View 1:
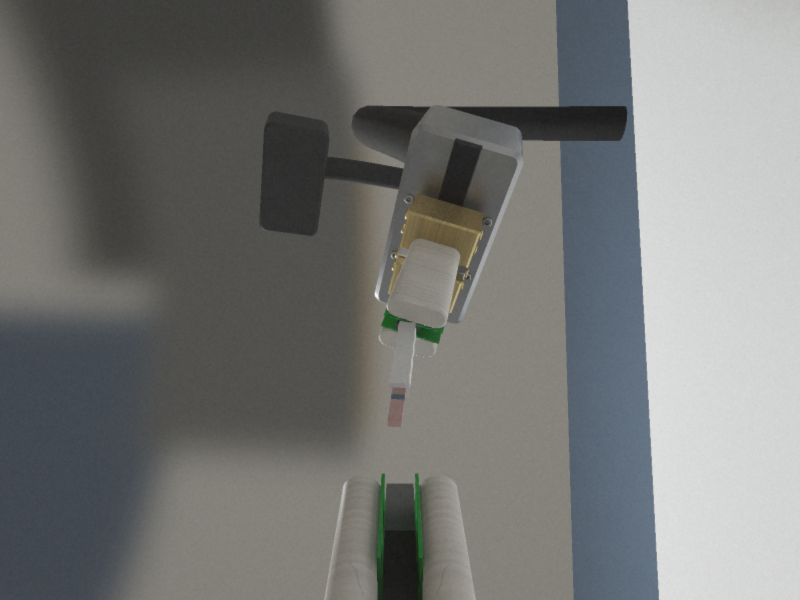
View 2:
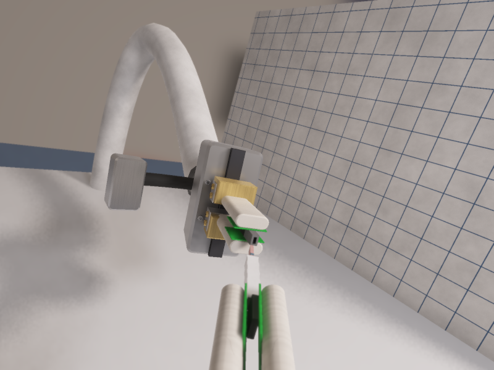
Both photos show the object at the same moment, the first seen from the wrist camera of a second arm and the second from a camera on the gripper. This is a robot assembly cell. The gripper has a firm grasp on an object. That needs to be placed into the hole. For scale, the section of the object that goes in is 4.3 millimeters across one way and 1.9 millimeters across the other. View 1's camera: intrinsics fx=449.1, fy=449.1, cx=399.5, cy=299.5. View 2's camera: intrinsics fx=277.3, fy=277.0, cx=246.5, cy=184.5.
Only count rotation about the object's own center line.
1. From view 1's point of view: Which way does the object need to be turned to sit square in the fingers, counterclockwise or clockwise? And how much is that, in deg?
Clockwise, 14 deg

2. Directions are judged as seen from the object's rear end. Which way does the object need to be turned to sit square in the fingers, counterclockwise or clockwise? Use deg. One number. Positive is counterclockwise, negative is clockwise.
14

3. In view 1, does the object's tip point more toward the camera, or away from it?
Toward
